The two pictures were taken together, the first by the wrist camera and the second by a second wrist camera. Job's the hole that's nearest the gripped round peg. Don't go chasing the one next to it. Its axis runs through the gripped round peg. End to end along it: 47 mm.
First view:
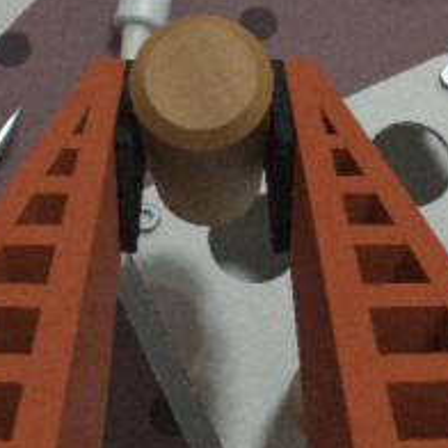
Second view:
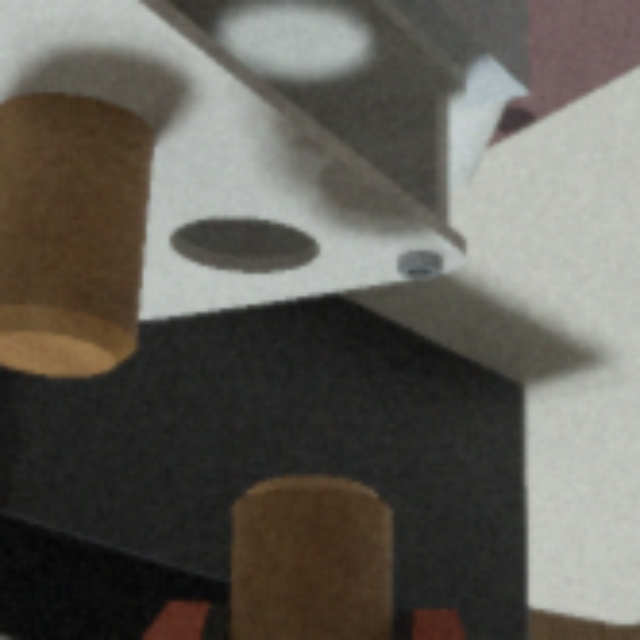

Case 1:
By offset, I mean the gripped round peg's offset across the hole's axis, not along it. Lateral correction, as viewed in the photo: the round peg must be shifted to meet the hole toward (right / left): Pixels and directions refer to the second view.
Left
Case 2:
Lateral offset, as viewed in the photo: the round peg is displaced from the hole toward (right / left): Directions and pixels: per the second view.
Right
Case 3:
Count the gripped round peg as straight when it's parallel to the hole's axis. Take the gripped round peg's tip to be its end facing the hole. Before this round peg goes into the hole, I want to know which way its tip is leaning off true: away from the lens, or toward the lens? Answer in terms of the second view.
Away from the lens
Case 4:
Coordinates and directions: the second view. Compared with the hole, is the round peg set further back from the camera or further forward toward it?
Further back
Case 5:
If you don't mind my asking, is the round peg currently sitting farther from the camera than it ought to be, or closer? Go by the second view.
farther
